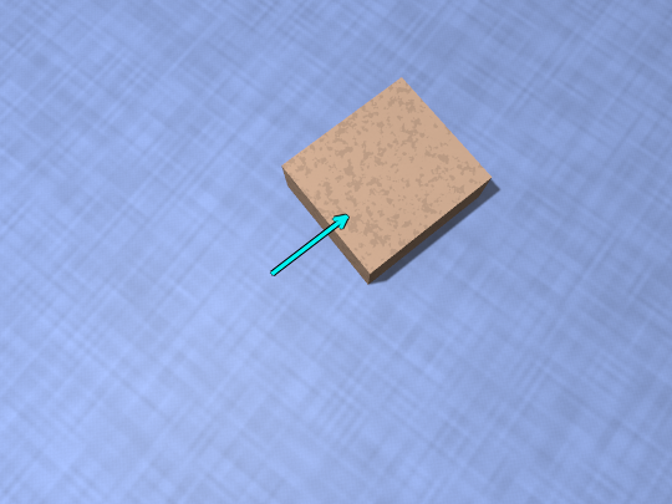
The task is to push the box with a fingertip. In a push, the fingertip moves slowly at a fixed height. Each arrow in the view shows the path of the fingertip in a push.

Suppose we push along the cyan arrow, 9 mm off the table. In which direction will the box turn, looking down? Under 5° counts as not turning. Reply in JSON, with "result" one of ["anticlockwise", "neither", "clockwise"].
{"result": "neither"}
